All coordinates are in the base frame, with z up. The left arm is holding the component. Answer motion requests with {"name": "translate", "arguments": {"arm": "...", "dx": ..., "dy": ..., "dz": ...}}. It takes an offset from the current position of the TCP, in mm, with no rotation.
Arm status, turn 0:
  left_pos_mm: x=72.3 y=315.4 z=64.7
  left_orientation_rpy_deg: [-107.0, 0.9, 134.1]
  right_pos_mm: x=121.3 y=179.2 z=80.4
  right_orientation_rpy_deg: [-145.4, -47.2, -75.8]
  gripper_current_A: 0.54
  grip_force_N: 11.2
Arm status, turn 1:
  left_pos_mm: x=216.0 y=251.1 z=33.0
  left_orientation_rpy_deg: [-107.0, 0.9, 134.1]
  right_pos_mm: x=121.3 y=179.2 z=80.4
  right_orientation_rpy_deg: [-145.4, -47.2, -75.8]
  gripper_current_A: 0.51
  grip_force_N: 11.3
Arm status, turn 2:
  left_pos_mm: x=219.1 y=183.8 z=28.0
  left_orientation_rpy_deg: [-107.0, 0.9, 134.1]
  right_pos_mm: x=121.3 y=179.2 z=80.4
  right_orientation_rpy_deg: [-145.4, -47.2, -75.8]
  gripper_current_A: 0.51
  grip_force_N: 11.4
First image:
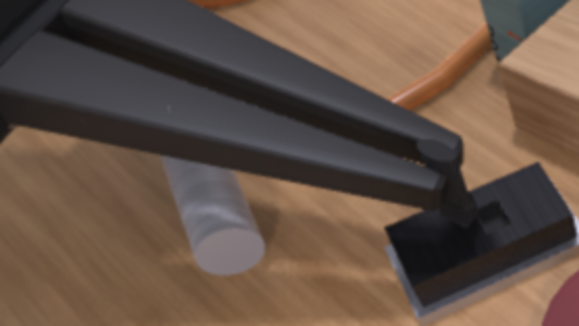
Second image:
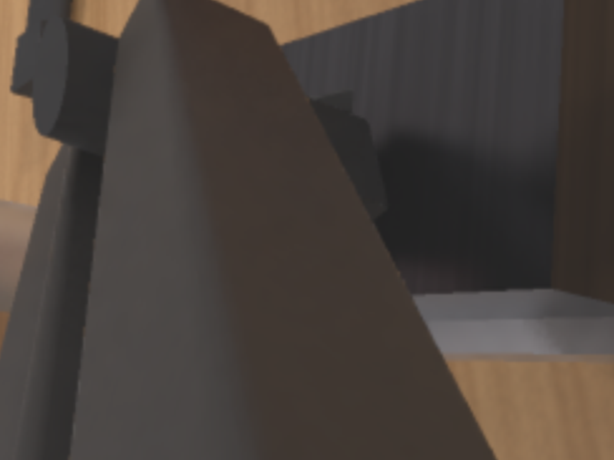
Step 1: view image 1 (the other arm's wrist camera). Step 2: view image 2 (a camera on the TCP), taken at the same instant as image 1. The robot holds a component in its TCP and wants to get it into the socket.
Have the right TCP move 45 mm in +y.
{"name": "translate", "arguments": {"arm": "right", "dx": 0.0, "dy": 45.0, "dz": 0.0}}
